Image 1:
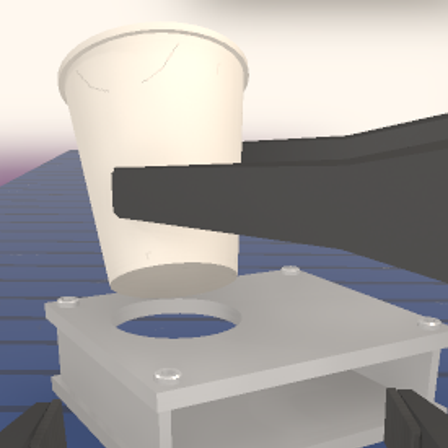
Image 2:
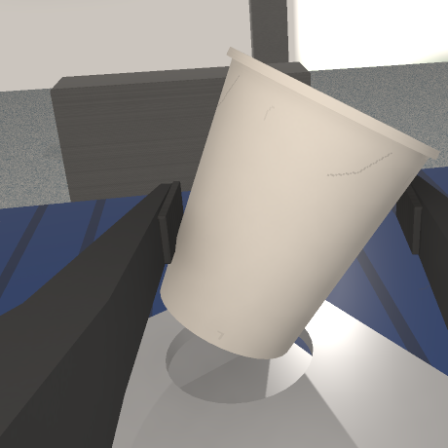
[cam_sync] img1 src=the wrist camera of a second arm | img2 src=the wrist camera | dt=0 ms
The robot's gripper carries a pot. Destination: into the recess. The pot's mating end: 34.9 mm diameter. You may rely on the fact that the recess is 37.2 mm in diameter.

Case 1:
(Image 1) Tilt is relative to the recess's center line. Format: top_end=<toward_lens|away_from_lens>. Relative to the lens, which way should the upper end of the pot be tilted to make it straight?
top_end=toward_lens
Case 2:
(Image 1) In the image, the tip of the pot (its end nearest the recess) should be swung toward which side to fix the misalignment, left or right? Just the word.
left
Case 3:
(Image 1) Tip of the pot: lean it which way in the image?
Left
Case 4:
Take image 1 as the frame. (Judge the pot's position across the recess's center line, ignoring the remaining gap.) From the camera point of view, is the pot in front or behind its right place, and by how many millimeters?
In front, 2.6 mm
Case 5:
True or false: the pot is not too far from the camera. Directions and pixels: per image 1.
True
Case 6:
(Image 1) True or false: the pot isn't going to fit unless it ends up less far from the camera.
False
